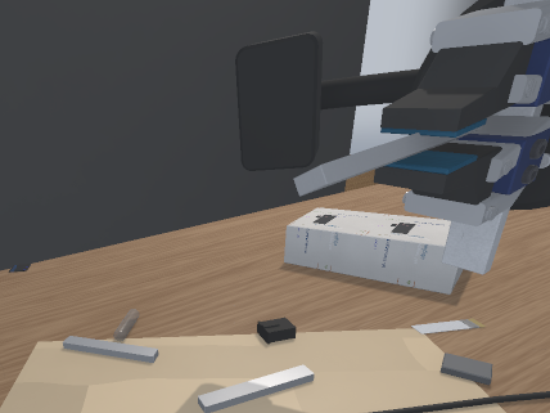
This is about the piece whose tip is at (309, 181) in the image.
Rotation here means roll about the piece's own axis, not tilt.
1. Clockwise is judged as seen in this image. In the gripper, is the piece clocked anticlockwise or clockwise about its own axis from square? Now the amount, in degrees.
29° anticlockwise
